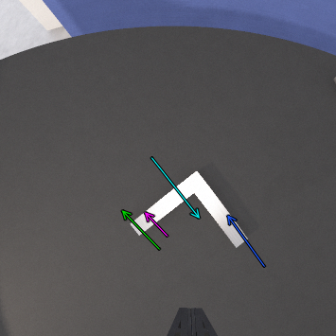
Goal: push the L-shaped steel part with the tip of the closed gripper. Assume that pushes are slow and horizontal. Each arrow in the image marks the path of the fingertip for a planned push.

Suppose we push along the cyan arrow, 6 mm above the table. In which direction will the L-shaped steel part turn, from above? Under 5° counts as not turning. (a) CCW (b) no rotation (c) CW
b
